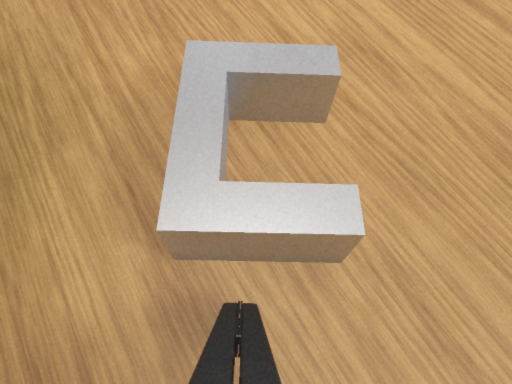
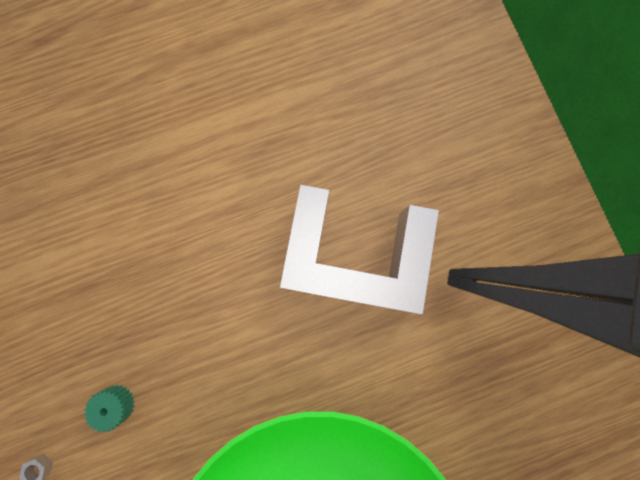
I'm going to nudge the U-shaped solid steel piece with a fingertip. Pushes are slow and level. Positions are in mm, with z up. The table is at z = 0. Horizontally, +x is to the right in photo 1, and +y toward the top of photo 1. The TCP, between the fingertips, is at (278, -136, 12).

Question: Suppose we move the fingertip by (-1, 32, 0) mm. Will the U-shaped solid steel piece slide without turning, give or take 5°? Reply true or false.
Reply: true

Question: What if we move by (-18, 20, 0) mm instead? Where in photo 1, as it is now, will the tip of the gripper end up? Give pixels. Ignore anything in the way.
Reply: (195, 258)

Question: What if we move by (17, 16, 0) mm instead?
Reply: (284, 268)

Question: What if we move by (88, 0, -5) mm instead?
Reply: (464, 314)
